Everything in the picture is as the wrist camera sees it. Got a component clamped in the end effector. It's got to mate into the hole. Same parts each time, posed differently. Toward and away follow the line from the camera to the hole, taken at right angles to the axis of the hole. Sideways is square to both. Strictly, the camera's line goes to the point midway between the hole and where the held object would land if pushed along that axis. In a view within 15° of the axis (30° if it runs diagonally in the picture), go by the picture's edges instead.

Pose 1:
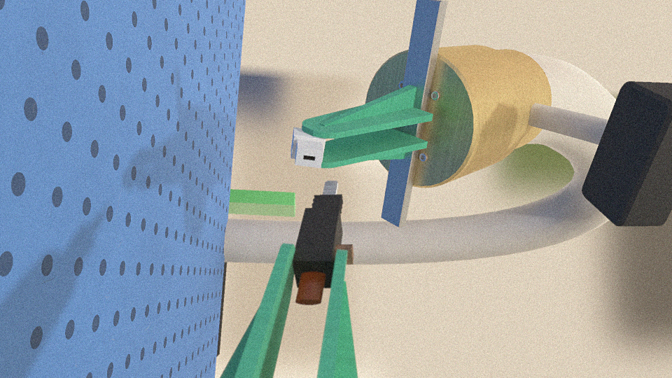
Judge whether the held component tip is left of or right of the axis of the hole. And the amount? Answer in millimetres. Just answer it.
Right, 7.0 mm
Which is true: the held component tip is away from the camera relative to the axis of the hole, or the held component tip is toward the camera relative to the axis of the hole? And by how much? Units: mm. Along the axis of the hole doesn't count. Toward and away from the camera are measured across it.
Toward, 0.3 mm
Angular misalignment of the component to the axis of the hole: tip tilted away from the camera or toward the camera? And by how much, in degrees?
Toward, 10°
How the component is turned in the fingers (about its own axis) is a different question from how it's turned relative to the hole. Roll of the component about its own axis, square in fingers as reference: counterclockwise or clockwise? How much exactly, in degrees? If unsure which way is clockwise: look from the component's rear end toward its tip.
Counterclockwise, 9°
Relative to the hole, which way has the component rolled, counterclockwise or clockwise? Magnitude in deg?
Counterclockwise, 15°
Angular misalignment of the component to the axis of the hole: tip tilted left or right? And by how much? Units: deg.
Right, 12°
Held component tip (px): (332, 181)
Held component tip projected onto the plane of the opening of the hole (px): (326, 154)
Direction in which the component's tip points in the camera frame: [0.10, -0.57, 0.81]

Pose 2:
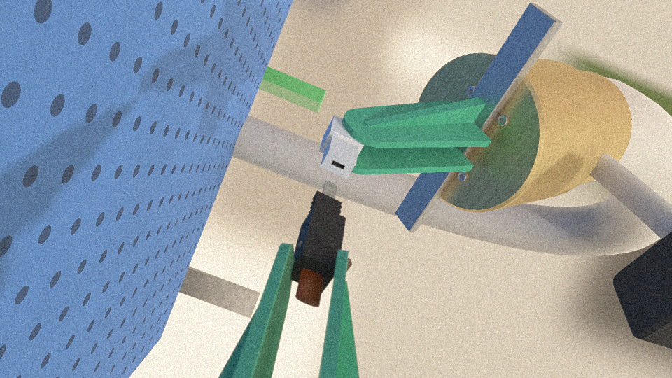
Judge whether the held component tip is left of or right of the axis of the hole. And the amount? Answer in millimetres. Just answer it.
Left, 1.3 mm
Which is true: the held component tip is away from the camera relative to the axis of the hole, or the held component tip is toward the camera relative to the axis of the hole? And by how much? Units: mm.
Away, 5.1 mm
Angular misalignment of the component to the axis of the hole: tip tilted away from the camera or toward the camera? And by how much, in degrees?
Away, 1°
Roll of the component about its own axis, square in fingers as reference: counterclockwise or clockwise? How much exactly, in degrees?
Clockwise, 23°
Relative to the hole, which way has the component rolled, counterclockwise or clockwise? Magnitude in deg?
Clockwise, 2°
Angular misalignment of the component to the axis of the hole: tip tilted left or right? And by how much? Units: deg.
0°
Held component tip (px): (330, 183)
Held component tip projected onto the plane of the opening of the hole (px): (332, 176)
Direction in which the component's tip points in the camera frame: [0.10, -0.56, 0.82]

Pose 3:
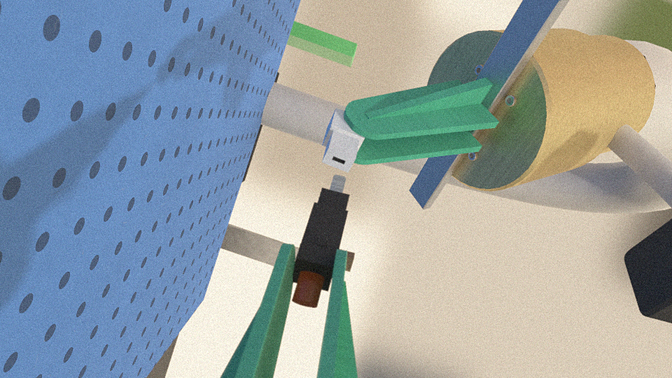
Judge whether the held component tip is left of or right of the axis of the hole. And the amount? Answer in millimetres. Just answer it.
Right, 1.8 mm
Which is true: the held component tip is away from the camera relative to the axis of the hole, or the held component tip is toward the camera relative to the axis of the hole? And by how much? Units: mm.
Toward, 1.4 mm
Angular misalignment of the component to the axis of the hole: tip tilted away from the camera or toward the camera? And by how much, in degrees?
Away, 2°
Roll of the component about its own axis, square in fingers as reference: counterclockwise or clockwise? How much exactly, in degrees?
Clockwise, 7°
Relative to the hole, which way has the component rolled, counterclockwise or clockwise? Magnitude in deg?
Counterclockwise, 11°
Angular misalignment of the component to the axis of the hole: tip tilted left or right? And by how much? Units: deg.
Right, 2°
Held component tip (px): (340, 176)
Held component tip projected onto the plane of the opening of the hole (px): (344, 158)
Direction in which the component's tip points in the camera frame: [0.17, -0.61, 0.77]

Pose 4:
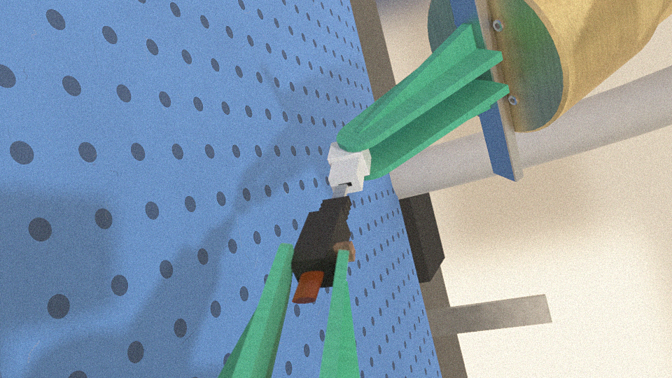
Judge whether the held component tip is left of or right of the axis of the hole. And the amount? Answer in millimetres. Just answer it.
Left, 0.8 mm
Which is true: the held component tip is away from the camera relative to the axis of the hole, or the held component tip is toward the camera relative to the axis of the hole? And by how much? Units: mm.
Toward, 1.8 mm
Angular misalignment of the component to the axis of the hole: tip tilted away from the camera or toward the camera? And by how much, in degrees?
Away, 2°
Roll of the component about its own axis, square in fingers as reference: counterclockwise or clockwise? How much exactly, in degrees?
Counterclockwise, 22°
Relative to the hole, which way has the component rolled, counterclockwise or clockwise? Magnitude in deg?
0°
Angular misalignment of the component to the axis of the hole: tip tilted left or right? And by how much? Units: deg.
Right, 5°
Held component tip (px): (342, 185)
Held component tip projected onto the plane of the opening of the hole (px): (343, 180)
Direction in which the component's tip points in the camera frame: [0.19, -0.54, 0.82]

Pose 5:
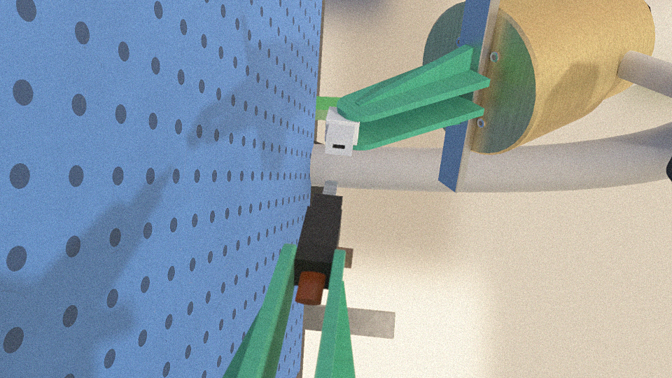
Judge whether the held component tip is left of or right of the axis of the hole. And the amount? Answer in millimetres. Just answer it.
0.0 mm
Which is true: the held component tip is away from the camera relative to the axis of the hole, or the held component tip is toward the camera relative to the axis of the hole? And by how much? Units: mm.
0.0 mm
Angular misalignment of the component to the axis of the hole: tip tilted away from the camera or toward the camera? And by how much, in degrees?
0°
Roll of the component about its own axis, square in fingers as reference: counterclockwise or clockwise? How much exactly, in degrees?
0°
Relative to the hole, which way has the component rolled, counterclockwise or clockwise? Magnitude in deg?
0°
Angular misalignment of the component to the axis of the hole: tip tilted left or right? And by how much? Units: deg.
0°
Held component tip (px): (331, 181)
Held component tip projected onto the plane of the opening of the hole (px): (338, 146)
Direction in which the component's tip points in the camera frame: [0.10, -0.57, 0.81]

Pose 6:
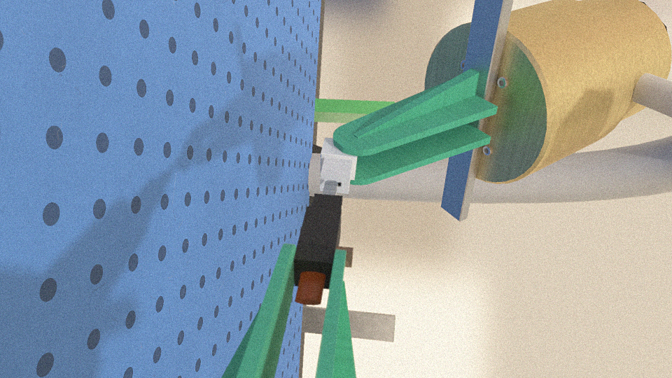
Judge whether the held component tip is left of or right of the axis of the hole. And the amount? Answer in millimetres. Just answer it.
Left, 1.1 mm
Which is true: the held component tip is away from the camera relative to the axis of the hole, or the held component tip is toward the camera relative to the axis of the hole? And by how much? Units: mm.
Toward, 3.7 mm
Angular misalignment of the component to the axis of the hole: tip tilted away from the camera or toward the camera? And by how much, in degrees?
0°
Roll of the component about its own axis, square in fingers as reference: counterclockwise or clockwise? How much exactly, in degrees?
Counterclockwise, 2°
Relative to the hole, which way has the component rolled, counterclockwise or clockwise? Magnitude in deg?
Counterclockwise, 2°
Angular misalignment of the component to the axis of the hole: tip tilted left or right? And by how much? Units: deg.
0°
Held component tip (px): (331, 181)
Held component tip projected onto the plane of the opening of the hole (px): (333, 174)
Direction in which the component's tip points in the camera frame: [0.10, -0.57, 0.81]

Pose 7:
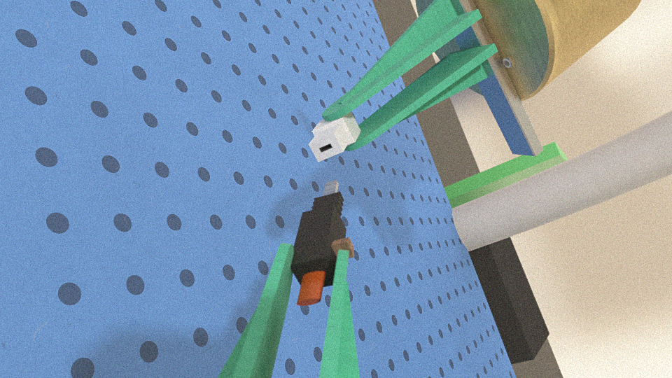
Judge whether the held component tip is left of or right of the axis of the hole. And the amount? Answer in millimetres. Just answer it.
Right, 8.1 mm
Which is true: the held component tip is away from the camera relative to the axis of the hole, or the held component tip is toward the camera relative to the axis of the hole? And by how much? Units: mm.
Away, 6.0 mm
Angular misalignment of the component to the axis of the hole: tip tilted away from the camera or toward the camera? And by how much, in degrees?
Toward, 4°
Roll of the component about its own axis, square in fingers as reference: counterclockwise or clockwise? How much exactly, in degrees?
Counterclockwise, 25°
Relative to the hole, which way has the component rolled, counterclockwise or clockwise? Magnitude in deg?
Clockwise, 8°
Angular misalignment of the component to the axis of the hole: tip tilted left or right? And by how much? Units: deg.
Left, 10°
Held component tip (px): (332, 181)
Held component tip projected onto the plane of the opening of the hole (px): (337, 172)
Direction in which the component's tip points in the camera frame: [0.10, -0.57, 0.81]
